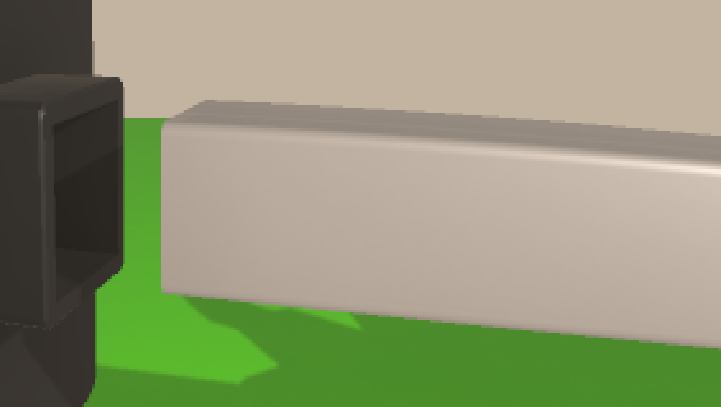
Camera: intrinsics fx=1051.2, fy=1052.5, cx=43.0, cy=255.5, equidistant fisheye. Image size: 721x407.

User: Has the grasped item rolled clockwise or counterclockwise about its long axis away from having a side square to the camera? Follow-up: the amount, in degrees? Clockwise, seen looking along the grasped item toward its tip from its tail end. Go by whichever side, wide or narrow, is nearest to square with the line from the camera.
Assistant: 13.7° counterclockwise
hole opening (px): (88, 195)
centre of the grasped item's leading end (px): (186, 192)
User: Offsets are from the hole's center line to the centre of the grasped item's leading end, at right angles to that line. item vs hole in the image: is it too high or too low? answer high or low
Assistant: high
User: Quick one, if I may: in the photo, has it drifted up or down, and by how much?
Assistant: Up, 1.4 mm
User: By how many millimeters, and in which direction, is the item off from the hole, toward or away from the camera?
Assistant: 1.8 mm toward the camera
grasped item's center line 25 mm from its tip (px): (394, 208)
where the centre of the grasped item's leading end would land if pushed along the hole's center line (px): (84, 184)
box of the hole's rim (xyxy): [52, 99, 118, 303]
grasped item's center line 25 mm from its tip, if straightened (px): (394, 210)
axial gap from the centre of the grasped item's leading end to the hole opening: 13.2 mm
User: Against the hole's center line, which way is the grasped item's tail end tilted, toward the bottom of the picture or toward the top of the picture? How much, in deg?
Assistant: 0.5° up
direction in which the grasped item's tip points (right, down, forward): [-0.91, -0.09, 0.39]
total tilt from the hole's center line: 0.6°
